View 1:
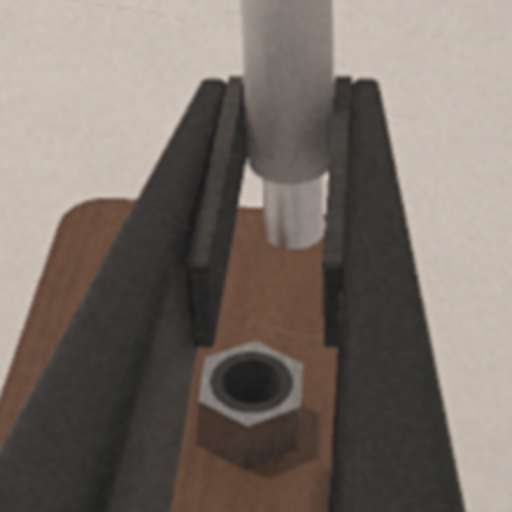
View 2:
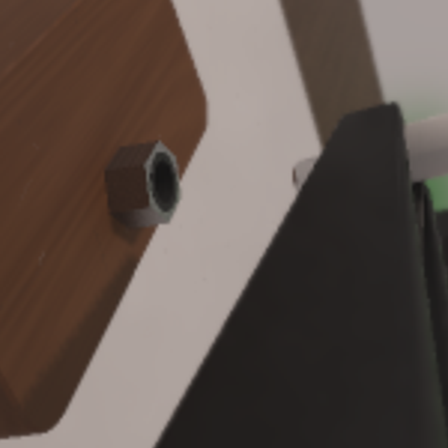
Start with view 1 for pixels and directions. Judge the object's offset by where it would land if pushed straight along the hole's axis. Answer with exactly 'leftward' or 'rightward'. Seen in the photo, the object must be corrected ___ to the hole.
leftward

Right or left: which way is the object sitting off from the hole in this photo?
right

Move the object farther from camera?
Yes

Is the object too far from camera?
No

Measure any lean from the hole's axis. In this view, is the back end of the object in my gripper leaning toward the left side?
Yes

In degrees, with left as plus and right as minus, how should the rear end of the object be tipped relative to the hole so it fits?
-6°

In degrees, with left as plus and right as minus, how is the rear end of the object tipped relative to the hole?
+6°
